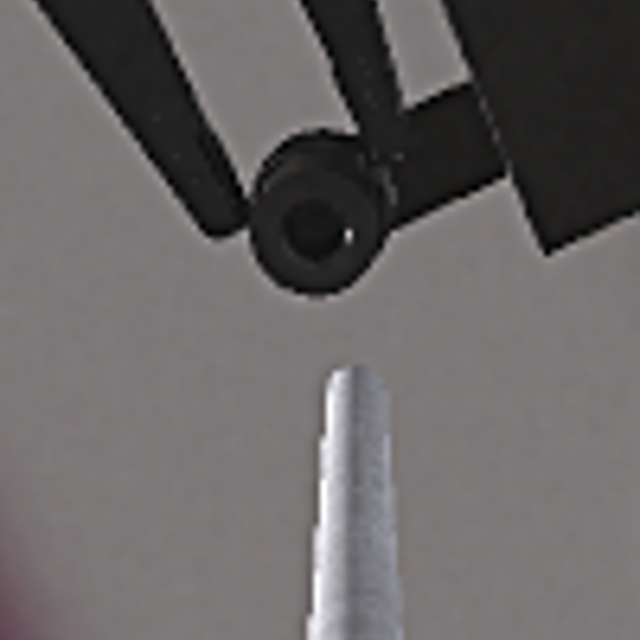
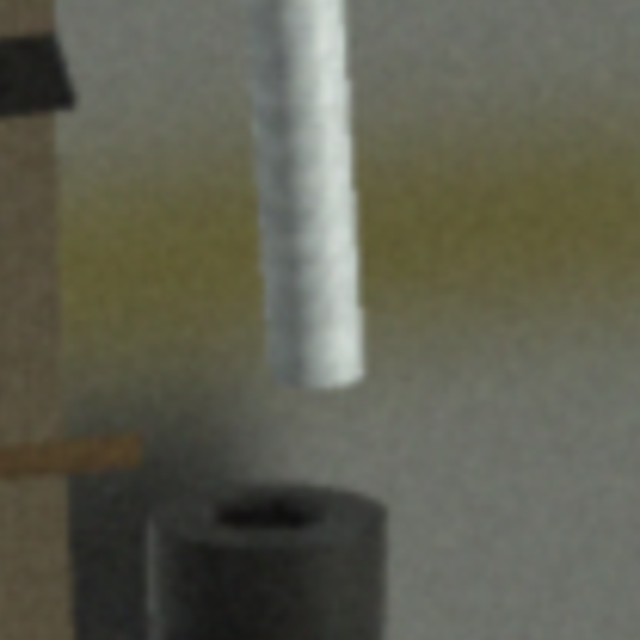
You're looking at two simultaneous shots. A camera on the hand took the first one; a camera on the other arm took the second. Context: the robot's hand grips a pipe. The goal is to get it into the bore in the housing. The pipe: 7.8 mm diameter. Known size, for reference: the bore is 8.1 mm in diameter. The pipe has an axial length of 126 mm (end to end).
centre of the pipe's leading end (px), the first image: (356, 393)
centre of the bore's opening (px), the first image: (314, 233)
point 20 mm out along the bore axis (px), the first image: (306, 271)
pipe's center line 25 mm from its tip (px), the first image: (356, 442)
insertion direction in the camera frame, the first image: [0.02, -0.42, 0.91]
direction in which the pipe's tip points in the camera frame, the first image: [-0.01, -0.34, 0.94]
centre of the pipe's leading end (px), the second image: (315, 375)
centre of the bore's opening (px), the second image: (267, 512)
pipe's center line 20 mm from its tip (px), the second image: (302, 143)
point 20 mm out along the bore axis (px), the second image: (268, 241)
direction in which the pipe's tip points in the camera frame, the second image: [0.06, 0.93, 0.37]
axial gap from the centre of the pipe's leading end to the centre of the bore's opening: 6 mm
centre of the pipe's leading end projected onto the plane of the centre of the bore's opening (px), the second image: (315, 447)
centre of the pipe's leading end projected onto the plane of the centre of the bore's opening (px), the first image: (358, 378)
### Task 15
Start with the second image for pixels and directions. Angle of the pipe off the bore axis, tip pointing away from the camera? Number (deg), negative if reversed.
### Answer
4
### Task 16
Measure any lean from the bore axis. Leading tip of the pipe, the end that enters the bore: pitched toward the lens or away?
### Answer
Away
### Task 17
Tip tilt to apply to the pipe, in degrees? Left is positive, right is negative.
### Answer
+4°
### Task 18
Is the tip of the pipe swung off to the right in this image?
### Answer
Yes.
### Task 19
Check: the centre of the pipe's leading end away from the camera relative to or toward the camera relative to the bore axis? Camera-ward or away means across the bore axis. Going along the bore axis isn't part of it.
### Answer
away
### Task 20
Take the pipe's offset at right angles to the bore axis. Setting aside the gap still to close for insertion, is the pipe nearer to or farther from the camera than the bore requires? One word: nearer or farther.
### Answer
farther
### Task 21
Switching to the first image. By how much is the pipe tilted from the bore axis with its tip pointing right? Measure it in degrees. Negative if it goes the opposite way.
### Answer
-1
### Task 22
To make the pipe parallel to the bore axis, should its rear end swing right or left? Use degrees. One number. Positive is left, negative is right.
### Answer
1
